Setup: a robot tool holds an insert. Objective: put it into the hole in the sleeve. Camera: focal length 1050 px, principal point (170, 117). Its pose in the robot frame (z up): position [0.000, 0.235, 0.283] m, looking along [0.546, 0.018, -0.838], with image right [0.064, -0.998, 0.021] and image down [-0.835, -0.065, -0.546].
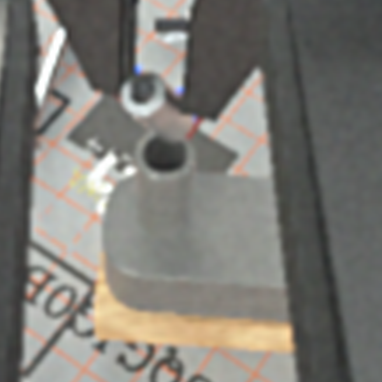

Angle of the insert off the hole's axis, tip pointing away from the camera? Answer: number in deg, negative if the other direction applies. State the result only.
+12
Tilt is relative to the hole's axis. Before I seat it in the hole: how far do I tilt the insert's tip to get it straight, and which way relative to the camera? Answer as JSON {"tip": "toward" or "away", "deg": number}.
{"tip": "toward", "deg": 12}
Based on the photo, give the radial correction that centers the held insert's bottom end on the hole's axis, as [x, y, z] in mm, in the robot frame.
[-2.8, 1.5, 0.0]
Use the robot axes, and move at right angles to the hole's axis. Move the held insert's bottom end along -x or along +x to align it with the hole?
-x
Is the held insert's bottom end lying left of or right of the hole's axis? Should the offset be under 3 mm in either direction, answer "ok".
ok
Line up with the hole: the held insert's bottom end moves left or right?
Left
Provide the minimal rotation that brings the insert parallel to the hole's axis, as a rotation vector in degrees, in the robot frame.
[22, 12, 0]
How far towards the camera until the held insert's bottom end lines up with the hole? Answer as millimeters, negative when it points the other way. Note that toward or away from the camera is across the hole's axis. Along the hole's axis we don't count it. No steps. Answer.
+2.8
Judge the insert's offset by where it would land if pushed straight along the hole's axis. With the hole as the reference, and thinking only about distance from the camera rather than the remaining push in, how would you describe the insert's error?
Further from the camera than the target
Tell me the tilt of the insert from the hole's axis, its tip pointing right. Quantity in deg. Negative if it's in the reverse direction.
+22
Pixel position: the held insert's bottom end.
(173, 120)
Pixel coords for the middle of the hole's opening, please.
(164, 153)
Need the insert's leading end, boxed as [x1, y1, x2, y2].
[152, 99, 194, 142]
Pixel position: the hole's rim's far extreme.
(165, 134)
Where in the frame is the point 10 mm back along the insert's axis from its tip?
(156, 105)
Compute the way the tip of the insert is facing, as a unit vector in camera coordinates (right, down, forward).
[0.37, 0.34, 0.86]
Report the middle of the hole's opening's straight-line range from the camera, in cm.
24.8 cm
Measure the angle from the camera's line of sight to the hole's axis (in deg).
31
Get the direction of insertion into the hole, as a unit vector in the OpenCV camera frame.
[-0.02, 0.55, 0.84]
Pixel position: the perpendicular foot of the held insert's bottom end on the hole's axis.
(165, 130)
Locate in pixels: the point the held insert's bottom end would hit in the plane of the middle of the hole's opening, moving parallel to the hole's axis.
(172, 144)
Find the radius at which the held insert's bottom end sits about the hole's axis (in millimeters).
3.2
